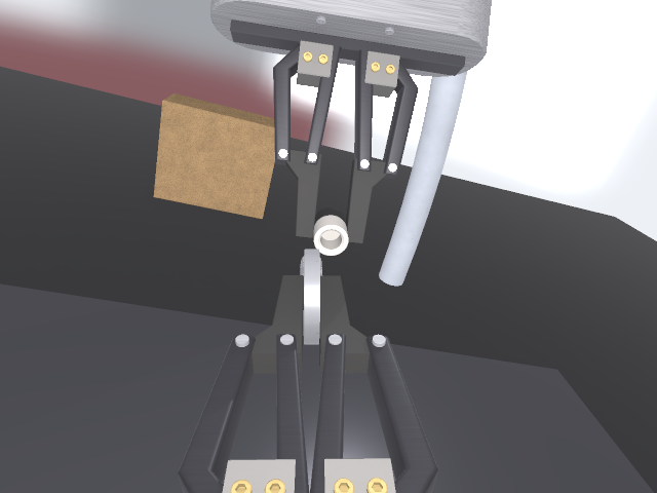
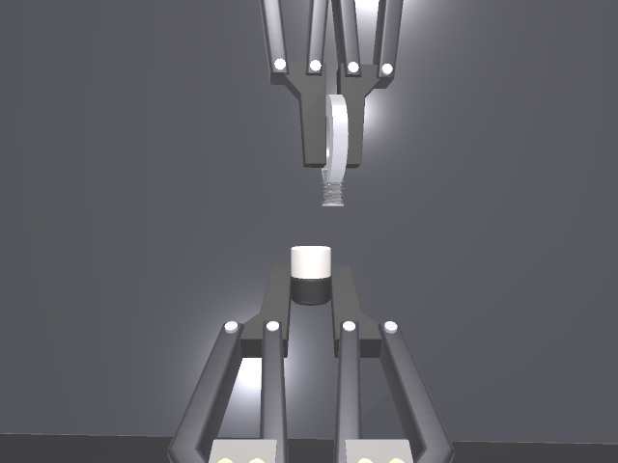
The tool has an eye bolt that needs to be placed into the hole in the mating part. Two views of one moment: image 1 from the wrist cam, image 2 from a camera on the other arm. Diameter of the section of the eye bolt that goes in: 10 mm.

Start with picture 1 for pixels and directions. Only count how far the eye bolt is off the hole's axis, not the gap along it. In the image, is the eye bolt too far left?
Yes
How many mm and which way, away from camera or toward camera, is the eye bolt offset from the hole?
1 mm away from the camera.
